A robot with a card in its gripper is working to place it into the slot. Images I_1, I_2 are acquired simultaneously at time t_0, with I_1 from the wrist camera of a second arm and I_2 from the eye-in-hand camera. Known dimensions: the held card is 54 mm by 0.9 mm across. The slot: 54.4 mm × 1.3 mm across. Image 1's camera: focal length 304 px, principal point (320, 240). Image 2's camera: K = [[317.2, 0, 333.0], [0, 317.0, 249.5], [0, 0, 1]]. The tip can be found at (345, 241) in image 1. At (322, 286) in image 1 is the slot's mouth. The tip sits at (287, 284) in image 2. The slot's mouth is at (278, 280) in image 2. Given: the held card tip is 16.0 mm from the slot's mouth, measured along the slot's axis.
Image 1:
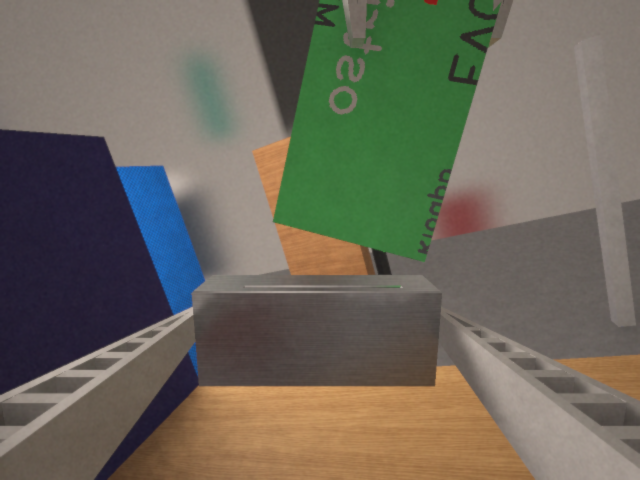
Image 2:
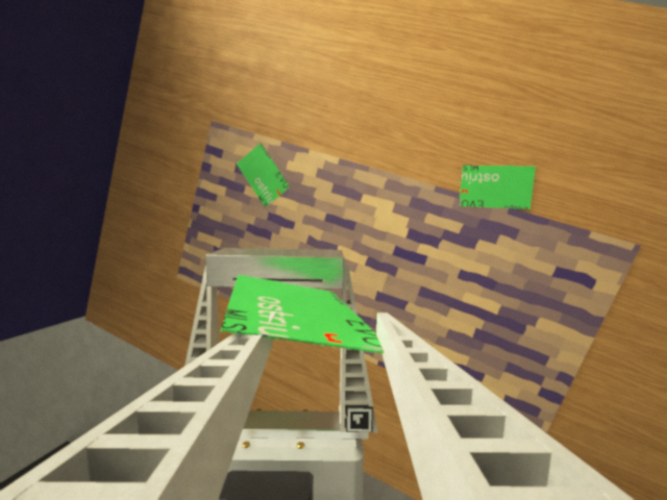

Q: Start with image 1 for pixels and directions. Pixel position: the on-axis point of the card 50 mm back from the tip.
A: (382, 91)
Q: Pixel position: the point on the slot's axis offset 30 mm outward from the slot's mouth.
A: (322, 200)
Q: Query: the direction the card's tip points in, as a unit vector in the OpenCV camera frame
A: [-0.23, 0.96, 0.15]
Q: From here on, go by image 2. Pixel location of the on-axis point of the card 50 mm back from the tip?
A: (298, 309)
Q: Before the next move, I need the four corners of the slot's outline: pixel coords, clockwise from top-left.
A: (235, 278), (321, 279), (320, 281), (235, 280)
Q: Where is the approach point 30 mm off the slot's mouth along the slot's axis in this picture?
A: (268, 292)
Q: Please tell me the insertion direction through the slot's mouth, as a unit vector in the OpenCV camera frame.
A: [-0.01, -0.12, 0.99]
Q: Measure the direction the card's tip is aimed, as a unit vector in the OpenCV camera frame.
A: [-0.24, -0.10, 0.97]
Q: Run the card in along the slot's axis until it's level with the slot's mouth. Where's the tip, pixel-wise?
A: (290, 278)
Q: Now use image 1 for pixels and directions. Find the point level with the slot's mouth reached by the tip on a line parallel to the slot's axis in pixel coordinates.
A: (344, 285)
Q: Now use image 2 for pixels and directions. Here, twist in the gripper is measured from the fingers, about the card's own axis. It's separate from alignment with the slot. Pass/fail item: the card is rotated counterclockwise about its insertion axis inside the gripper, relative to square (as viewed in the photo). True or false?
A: False
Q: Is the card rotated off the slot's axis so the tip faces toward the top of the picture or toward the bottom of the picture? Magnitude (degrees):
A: Down, 1°
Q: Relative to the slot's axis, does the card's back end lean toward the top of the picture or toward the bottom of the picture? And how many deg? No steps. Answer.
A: Up, 1°
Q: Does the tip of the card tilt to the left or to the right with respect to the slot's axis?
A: Left
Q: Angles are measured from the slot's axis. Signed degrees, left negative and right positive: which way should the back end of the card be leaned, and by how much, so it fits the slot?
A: -13°
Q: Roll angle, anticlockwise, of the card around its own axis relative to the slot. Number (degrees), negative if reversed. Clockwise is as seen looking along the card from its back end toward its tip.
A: -13
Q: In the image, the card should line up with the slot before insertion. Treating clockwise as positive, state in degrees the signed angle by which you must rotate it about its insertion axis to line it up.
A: -13°
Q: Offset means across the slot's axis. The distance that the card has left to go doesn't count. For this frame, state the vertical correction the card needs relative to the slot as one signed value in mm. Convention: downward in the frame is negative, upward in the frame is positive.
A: -1.2 mm
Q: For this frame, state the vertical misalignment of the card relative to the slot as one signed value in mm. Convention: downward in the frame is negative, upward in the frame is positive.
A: +1.2 mm
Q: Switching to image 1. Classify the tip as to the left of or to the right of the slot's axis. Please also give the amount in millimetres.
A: Right, 7.7 mm
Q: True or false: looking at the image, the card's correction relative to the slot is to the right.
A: False
